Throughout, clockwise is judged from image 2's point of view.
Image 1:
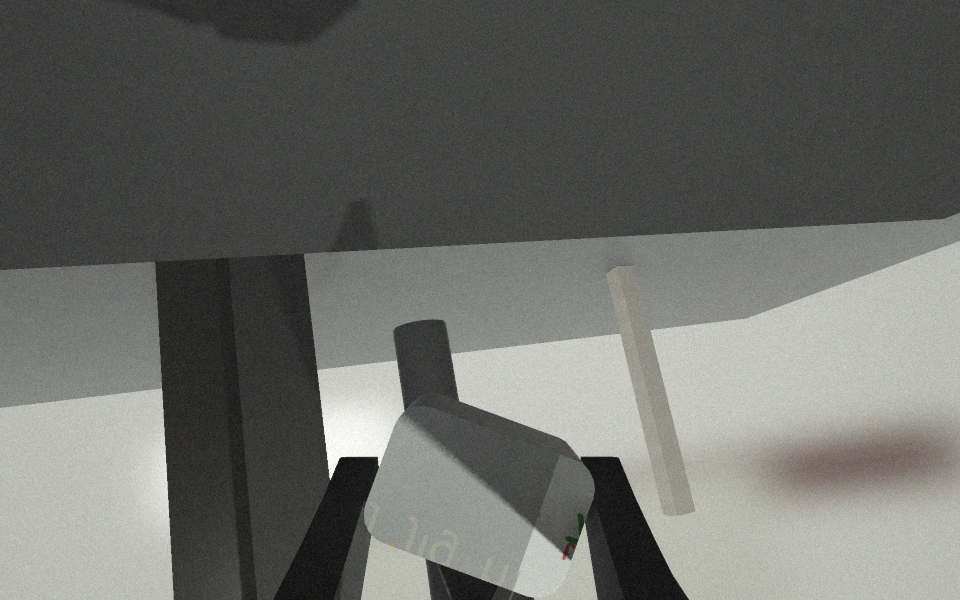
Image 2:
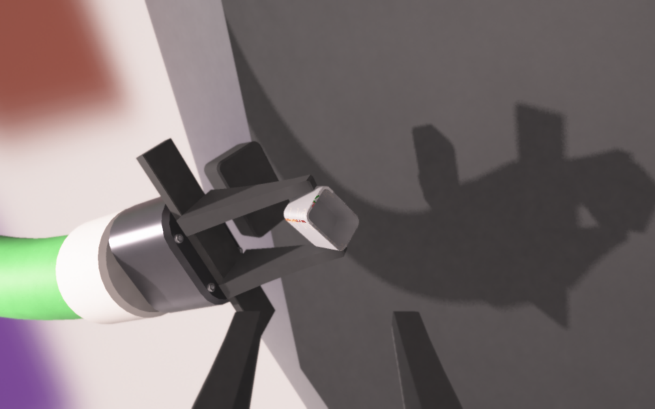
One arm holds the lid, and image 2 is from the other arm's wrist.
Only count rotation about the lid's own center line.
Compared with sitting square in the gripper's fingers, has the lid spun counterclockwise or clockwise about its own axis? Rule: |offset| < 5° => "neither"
counterclockwise

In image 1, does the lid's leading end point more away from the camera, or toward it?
away
